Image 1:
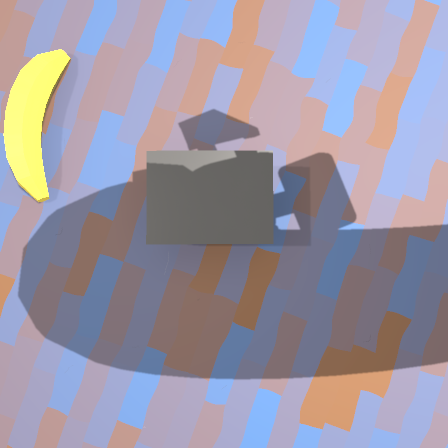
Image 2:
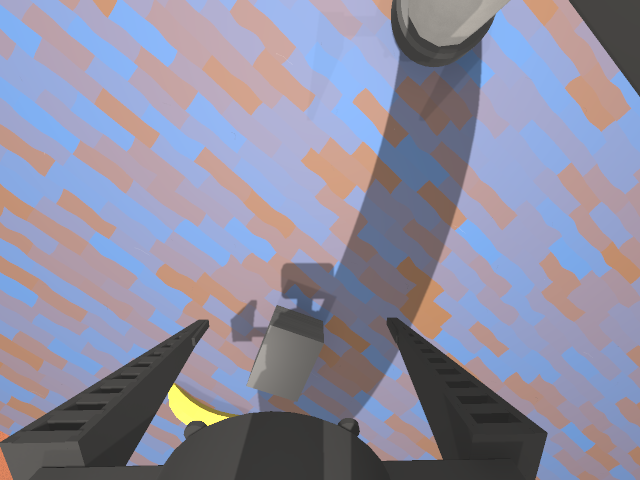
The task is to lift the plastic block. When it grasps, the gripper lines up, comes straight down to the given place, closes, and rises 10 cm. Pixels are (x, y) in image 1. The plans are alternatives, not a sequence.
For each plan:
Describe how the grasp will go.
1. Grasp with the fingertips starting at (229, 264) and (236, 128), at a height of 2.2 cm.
It's held firmly, and lifts cleanly.
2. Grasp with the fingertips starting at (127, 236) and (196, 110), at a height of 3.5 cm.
It slips out as the fingers close.
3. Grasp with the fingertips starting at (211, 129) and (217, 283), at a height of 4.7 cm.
The fingers miss it, and close on air.
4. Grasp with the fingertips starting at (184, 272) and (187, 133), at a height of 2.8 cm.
It's held firmly, and lifts cleanly.
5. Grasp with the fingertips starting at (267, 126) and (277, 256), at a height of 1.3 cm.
It slips out as the fingers close.
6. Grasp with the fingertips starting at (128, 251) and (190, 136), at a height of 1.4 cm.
It slips out as the fingers close.
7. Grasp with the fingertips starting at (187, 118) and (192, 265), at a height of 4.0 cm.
It's held firmly, and lifts cleanly.
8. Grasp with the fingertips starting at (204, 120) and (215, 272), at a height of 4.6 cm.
The fingers miss it, and close on air.
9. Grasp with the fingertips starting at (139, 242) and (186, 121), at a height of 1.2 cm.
It slips out as the fingers close.
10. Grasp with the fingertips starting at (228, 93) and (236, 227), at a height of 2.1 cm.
A finger hits the plastic block on the way in.
